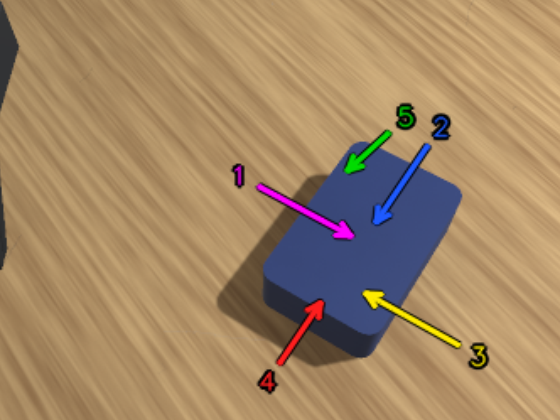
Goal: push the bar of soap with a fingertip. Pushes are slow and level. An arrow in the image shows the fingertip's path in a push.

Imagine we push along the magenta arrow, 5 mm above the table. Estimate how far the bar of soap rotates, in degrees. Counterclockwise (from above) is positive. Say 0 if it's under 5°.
-9
